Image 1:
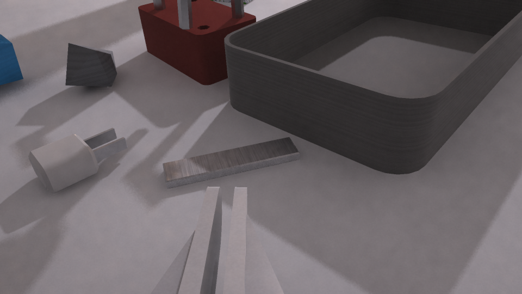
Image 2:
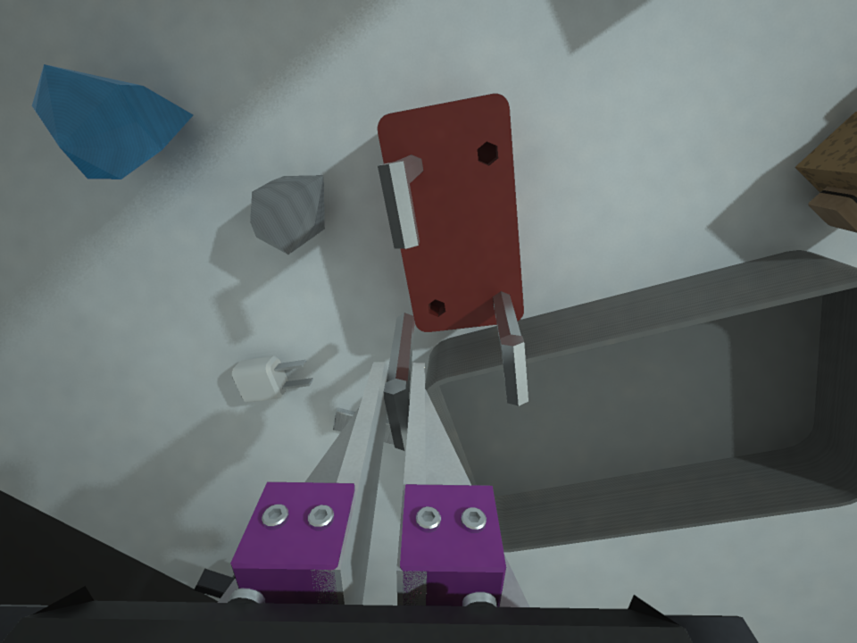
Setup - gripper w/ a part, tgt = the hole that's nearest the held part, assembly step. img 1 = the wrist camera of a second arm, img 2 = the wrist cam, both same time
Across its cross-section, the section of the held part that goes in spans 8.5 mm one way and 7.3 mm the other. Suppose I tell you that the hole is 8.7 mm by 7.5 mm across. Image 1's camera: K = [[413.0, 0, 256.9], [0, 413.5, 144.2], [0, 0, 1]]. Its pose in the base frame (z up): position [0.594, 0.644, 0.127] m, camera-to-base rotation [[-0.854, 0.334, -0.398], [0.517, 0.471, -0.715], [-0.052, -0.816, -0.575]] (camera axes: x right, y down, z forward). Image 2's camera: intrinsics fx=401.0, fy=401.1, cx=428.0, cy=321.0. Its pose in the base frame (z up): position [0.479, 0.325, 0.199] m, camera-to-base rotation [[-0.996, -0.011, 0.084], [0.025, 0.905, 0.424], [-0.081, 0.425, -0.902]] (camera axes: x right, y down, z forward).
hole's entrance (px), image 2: x=436, y=308
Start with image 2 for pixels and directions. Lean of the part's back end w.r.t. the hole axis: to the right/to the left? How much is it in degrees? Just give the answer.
4.6° right
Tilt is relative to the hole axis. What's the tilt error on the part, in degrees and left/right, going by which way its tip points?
4.6° left
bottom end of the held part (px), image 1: x=186, y=28
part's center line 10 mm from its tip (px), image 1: x=185, y=12
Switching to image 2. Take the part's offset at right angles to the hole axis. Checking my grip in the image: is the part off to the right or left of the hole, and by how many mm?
Left, 12.1 mm
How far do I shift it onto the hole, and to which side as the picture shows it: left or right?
12.1 mm to the right
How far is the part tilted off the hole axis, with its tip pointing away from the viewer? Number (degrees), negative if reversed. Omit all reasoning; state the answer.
-0.3
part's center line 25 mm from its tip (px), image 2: x=402, y=349
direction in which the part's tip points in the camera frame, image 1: [-0.03, 0.83, 0.56]
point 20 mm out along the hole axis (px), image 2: x=433, y=327
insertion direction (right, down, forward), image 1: [0.05, 0.82, 0.58]
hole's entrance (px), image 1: x=203, y=27
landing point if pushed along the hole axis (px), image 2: x=406, y=316
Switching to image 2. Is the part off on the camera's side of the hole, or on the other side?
the other side
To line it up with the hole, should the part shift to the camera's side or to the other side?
the camera's side
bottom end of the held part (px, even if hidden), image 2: x=405, y=320
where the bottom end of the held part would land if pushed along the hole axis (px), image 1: x=187, y=34
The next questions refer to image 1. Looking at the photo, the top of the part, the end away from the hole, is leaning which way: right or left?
right
